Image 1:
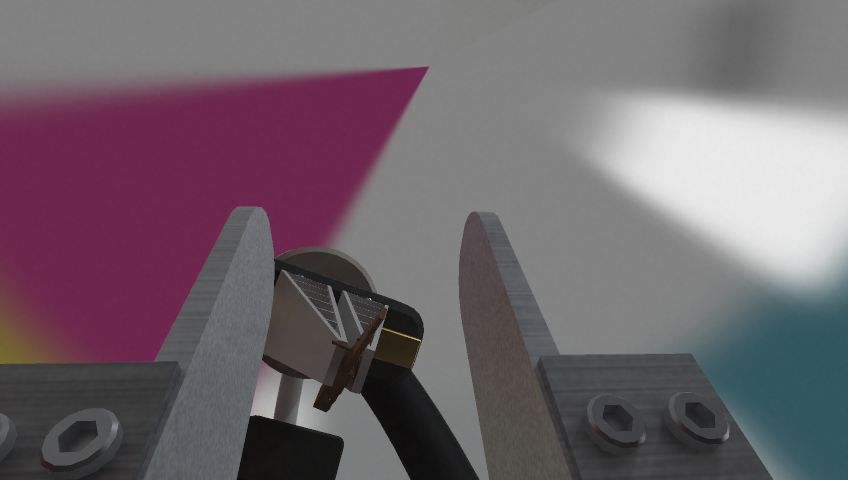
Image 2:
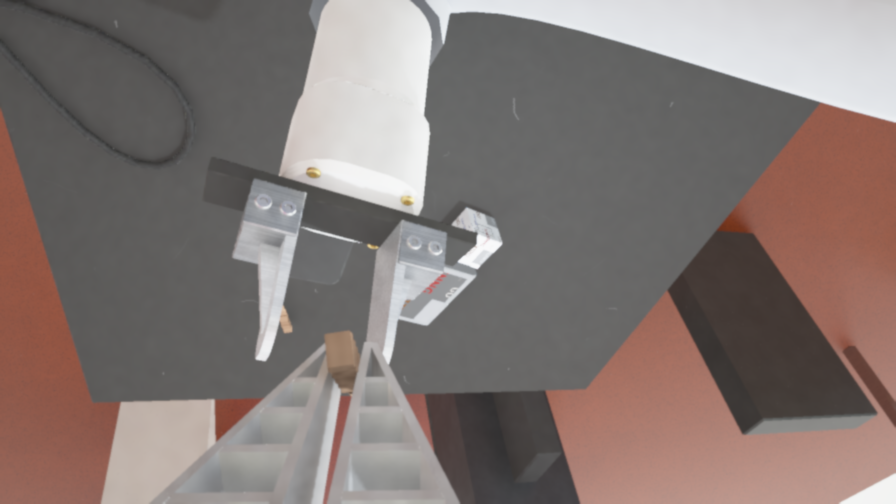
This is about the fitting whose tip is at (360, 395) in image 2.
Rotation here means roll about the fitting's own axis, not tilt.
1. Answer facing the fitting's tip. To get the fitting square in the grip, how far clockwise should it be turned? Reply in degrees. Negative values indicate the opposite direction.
-9
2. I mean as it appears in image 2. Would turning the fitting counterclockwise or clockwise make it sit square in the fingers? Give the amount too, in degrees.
9 degrees clockwise
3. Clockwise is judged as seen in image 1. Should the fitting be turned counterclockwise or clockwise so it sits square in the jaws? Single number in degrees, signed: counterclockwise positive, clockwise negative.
9
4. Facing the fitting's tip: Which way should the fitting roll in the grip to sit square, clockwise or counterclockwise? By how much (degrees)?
9 degrees counterclockwise
